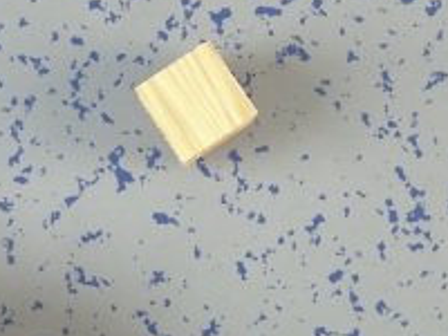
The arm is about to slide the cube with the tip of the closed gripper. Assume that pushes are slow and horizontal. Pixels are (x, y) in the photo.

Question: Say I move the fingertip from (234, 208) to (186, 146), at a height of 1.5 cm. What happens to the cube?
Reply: It slides, and turns clockwise by about 30° (seen from above).
